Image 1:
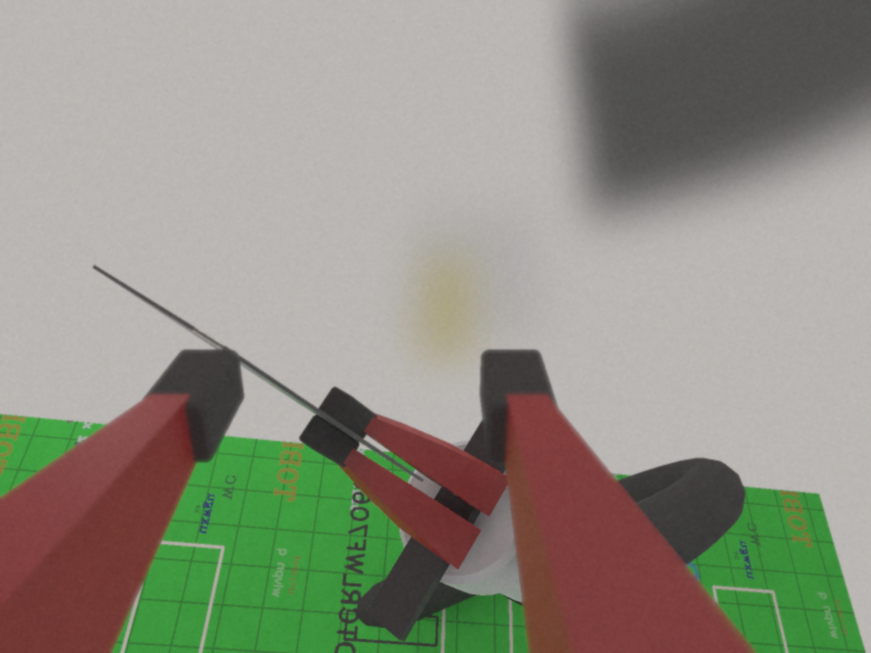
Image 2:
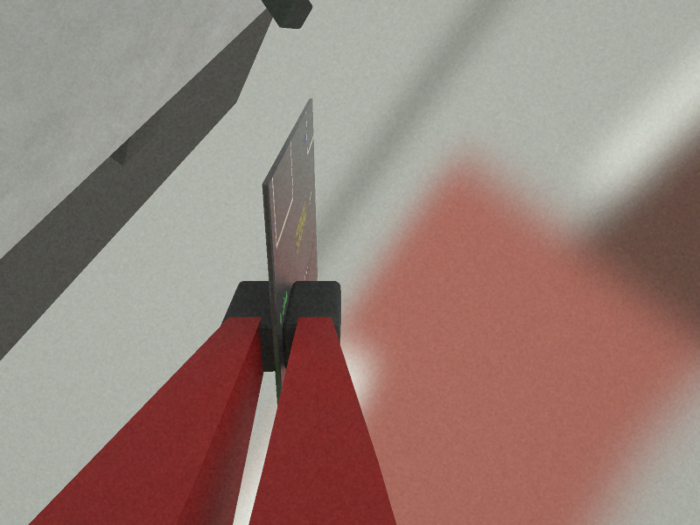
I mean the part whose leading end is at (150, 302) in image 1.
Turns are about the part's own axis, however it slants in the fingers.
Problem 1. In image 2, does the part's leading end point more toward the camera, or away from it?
Away
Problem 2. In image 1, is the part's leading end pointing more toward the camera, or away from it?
Toward
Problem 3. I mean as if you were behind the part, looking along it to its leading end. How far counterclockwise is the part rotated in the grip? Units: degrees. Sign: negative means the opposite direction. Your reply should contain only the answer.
0
